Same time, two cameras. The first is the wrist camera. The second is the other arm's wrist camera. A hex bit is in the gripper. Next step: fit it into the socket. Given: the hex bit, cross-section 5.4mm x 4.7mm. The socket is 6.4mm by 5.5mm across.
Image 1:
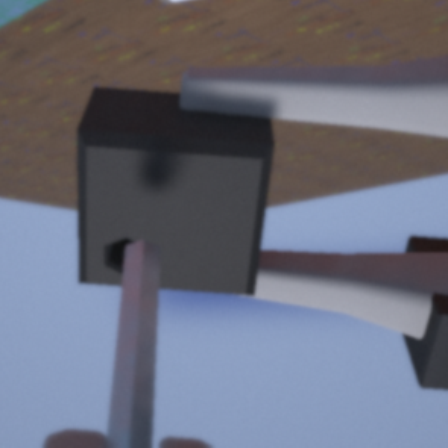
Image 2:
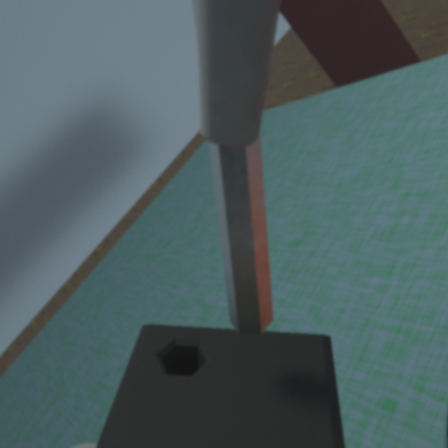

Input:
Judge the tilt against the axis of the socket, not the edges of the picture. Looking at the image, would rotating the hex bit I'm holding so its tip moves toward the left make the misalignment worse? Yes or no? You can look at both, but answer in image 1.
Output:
Yes

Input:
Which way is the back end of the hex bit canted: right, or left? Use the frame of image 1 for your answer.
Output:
It's canted right.

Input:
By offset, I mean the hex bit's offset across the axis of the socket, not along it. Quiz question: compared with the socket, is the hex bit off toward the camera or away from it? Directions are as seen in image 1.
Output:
Toward it

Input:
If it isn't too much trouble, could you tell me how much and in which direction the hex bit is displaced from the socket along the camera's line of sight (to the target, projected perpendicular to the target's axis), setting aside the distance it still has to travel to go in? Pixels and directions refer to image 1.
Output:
9.4 mm toward the camera

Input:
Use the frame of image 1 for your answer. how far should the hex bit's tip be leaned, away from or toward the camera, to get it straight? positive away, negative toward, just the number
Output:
+7°

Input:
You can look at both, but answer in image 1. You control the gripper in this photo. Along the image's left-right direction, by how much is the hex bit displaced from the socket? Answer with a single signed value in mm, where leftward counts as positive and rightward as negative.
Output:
-2.4 mm

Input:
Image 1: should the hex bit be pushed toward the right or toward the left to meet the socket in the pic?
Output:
toward the left

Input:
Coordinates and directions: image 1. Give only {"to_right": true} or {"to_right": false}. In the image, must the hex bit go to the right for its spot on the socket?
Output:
{"to_right": false}
